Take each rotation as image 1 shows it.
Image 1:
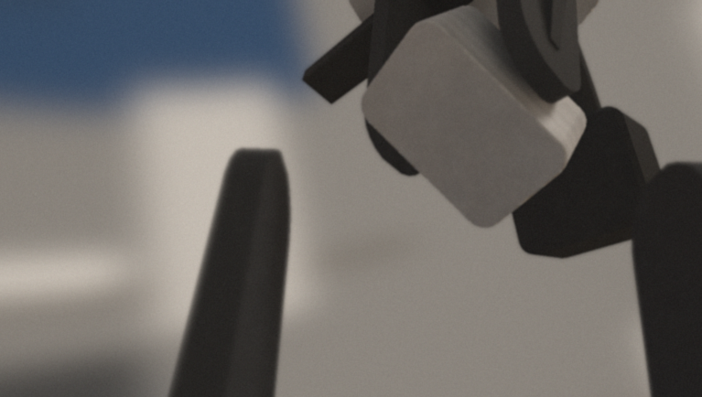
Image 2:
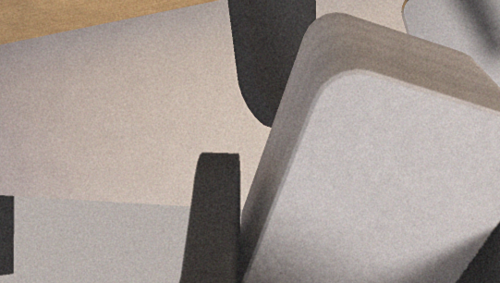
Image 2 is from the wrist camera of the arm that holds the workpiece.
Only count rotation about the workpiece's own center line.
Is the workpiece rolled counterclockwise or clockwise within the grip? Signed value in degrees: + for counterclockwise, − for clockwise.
16
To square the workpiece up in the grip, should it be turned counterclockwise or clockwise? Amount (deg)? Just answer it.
clockwise, 16°
